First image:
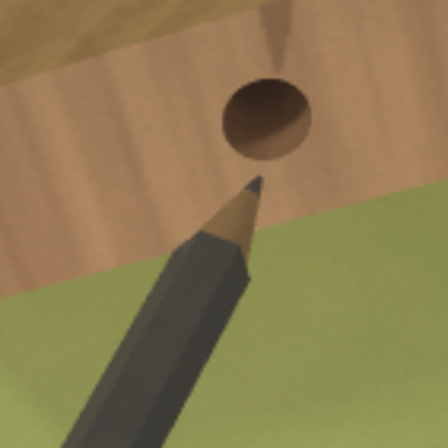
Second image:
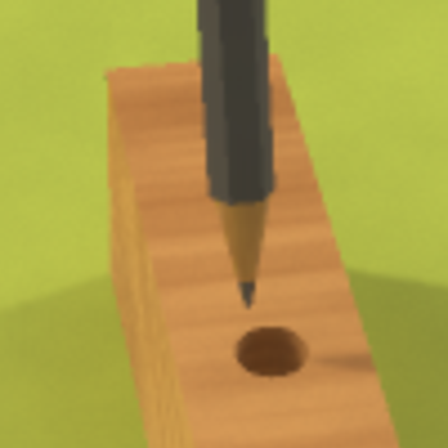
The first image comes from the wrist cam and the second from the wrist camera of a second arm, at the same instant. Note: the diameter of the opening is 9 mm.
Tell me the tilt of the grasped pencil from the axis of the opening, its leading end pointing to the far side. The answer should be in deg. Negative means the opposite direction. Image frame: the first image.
-5

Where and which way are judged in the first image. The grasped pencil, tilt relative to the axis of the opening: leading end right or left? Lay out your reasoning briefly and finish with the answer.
Leading end at [259, 179]
30 mm back along its center line: [155, 367]
If it were straight, that would be at [263, 348]
The difference has a component of 109.5 px left
At about 11.25 px/mm, that's 109.5 / 11.25 = 9.7 mm
Its rear end leans asin(9.7 / 30) = 19° that way, so its leading end points right
So: Right

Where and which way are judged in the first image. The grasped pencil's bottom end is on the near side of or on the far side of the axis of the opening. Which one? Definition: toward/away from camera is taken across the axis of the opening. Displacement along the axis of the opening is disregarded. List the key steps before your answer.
The first image: leading end at [259, 179], opening at [266, 120]
The second image: leading end at [248, 306], opening at [271, 351]
Let g be the gap along the axis, d the offset away from the first image's camera, and s the offset to the right in the first image
s ≈ -0.9 mm
In the first image it looks 5.6 mm out along the axis: 0.46 g + 0.89 d = 5.6
In the second image it looks 5.3 mm out along the axis: 0.73 g + 0.01 d - 0.68 s = 5.3
Solving: g = 6.4 mm, d = 3.0 mm
So: Far side
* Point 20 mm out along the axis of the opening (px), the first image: [270, 222]
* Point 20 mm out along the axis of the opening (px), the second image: [276, 224]
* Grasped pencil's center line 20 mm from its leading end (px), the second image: [239, 147]
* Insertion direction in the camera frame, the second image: [-0.01, 0.71, 0.71]
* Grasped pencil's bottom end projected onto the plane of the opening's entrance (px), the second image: [247, 345]
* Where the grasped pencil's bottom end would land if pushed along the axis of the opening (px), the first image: [258, 148]
